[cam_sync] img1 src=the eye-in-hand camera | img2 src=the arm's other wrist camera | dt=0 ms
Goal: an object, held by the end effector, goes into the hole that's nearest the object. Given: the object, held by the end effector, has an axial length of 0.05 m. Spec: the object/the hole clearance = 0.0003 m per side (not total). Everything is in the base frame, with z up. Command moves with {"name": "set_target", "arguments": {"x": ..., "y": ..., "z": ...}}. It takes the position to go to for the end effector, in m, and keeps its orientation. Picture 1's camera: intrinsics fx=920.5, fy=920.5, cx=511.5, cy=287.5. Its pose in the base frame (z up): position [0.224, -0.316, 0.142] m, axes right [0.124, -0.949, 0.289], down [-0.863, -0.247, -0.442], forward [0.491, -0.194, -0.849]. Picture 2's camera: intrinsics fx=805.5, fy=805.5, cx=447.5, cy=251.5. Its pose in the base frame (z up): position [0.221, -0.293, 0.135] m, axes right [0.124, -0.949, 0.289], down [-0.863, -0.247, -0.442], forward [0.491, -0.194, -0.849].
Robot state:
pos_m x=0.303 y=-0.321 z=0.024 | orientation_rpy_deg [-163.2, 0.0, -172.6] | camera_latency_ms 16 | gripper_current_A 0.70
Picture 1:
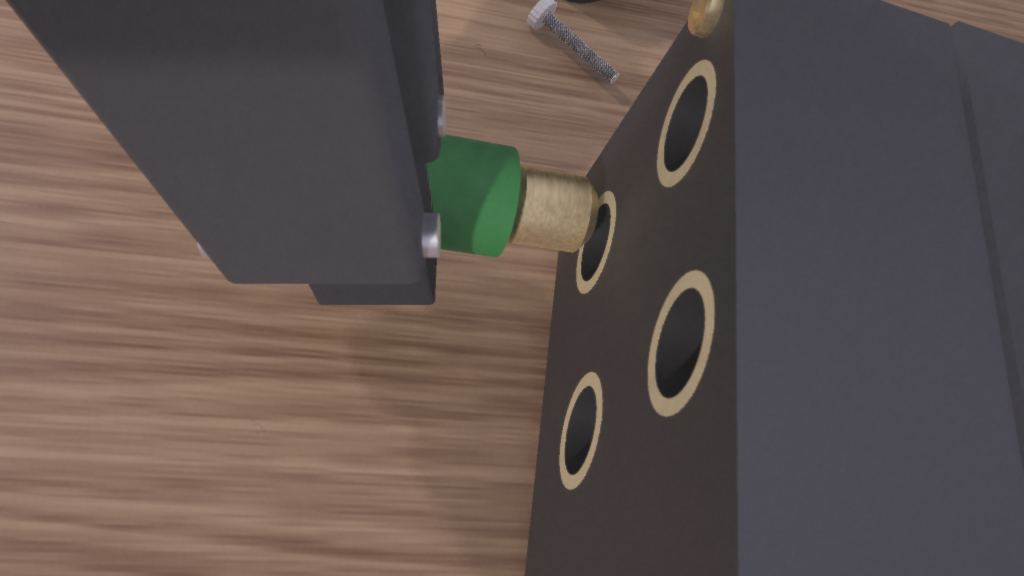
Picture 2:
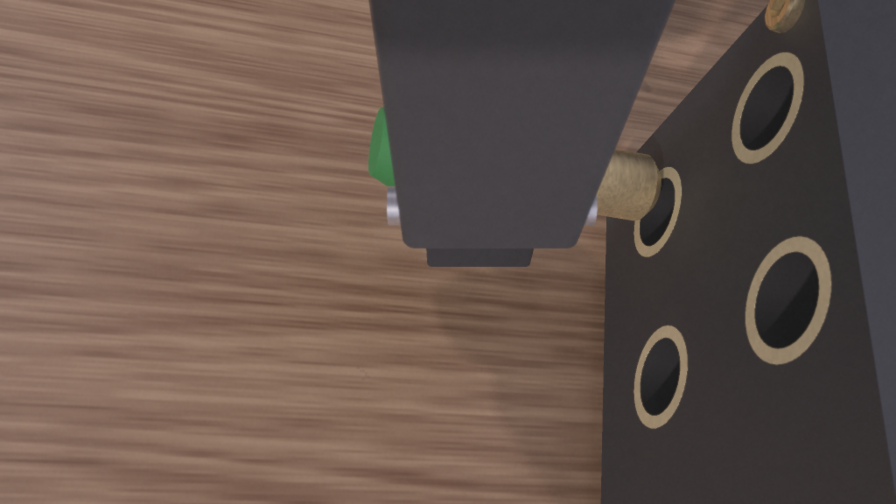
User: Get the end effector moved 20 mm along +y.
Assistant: {"name": "set_target", "arguments": {"x": 0.303, "y": -0.301, "z": 0.024}}
